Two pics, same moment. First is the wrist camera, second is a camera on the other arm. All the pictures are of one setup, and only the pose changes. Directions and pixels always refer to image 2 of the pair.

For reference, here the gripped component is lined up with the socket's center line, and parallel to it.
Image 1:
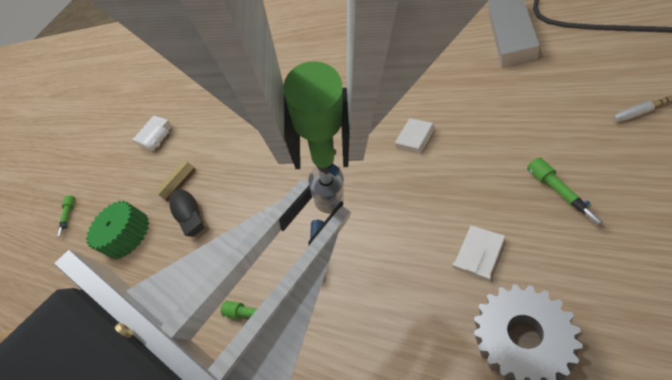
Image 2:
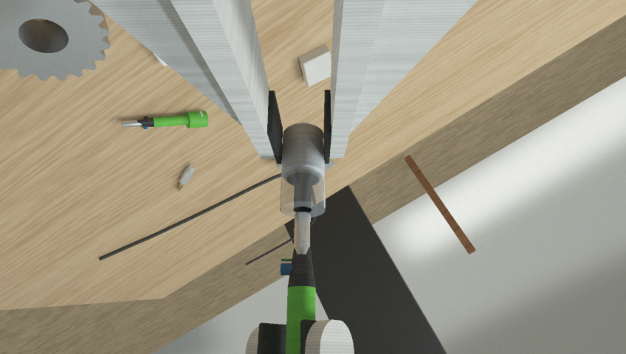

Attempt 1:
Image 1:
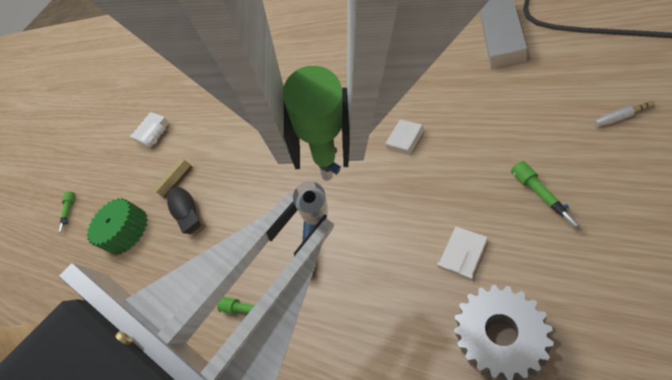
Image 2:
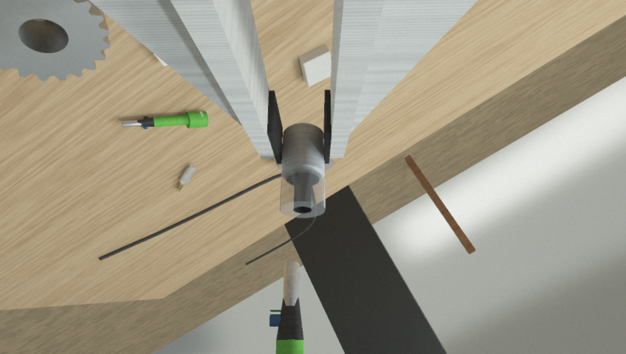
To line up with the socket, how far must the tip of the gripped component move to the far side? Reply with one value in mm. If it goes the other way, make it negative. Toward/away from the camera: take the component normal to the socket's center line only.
-7.5
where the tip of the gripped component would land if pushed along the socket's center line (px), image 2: [292, 220]

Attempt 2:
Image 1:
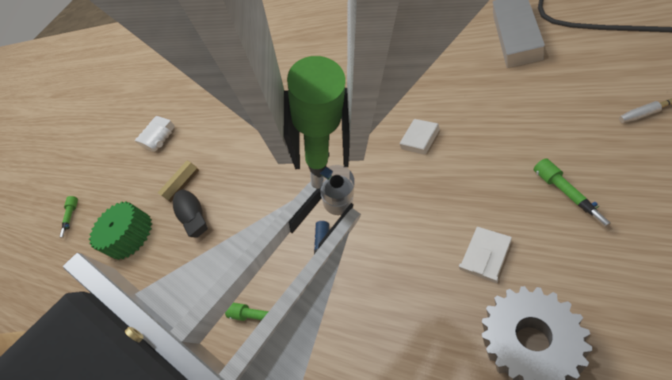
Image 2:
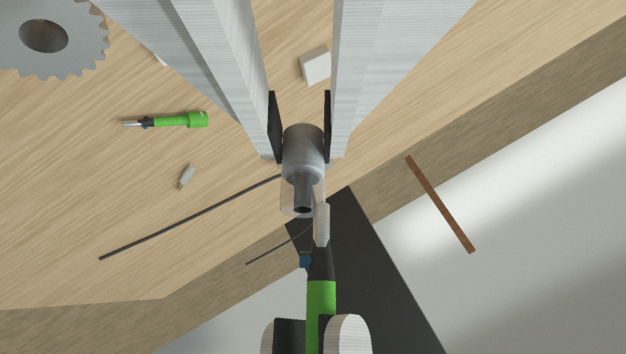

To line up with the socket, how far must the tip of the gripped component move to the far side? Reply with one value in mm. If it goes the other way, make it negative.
4.4
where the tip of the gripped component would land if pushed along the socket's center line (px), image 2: [321, 203]

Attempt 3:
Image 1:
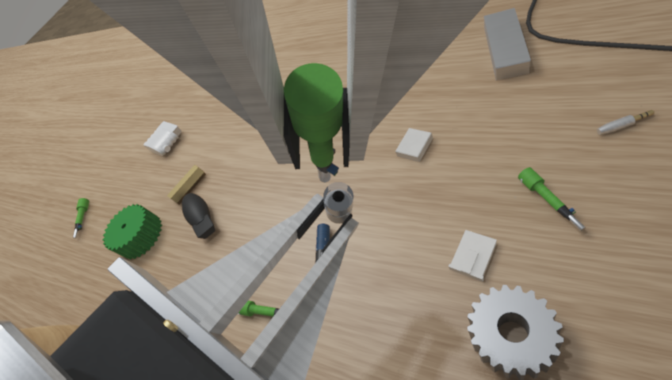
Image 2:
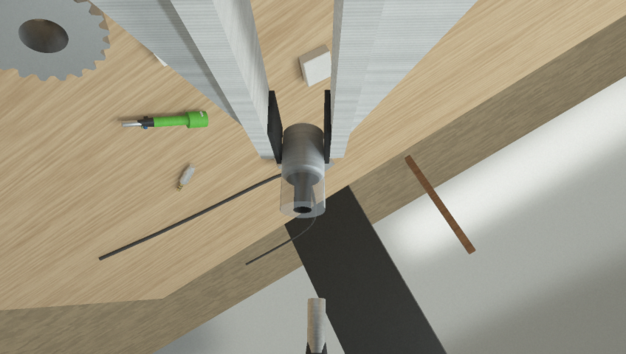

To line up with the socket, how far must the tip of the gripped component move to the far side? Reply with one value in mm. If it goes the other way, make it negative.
2.4
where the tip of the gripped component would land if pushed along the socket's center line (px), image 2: [316, 206]

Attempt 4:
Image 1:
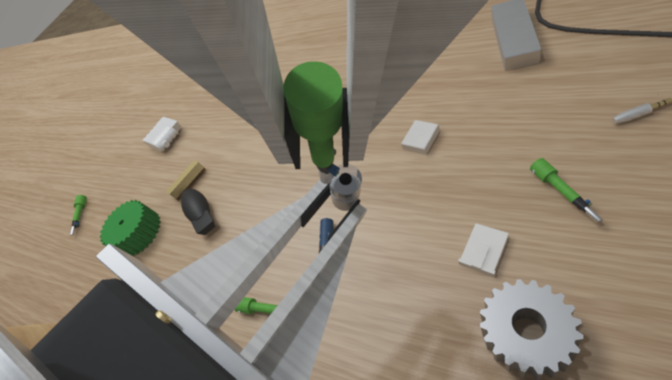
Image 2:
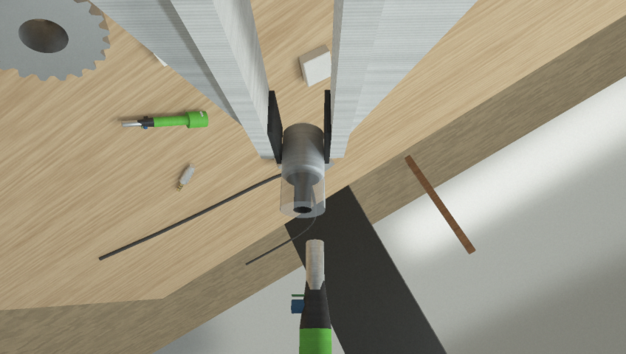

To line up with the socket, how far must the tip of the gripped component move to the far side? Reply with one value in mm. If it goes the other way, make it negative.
6.5
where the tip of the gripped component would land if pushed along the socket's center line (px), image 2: [314, 199]

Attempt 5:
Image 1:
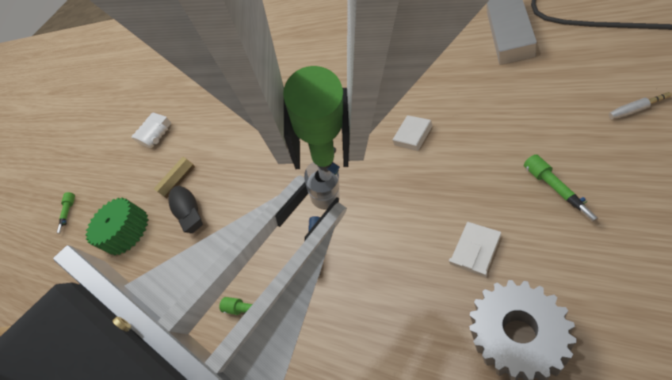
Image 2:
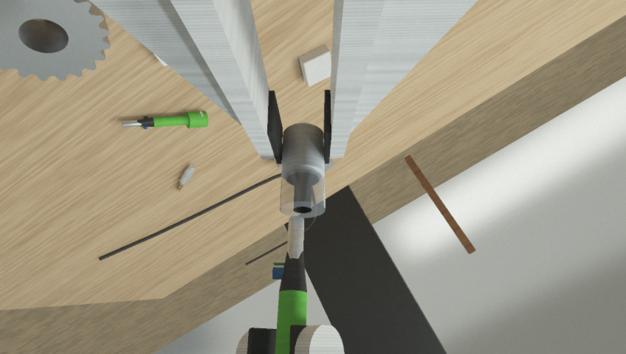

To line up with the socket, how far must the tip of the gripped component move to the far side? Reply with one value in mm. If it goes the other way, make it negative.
-0.5
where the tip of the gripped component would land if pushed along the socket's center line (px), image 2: [296, 210]
